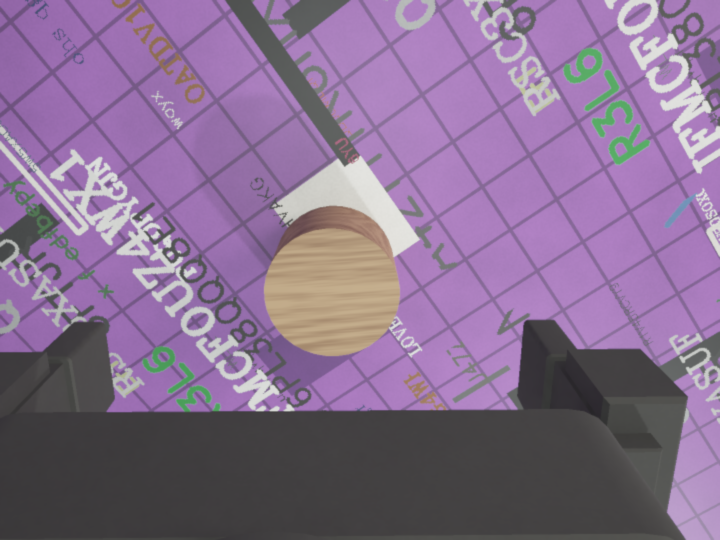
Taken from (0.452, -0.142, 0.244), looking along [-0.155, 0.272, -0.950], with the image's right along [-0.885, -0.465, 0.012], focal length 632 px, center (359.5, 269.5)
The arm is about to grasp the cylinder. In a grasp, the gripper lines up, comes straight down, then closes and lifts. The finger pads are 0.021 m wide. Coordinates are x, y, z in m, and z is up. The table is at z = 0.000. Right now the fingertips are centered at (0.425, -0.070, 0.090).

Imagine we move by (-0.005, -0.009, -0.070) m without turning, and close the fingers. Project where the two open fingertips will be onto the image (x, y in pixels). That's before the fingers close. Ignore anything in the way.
(200, 262) and (496, 261)

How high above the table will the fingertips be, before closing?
0.020 m

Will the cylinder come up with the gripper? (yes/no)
yes

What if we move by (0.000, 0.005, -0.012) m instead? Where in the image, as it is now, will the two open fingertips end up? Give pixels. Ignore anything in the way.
(118, 355) and (499, 353)

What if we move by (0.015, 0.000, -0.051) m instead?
(124, 276) and (445, 275)

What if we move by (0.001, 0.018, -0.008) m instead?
(95, 399) and (476, 396)

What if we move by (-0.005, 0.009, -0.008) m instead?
(125, 380) and (510, 378)
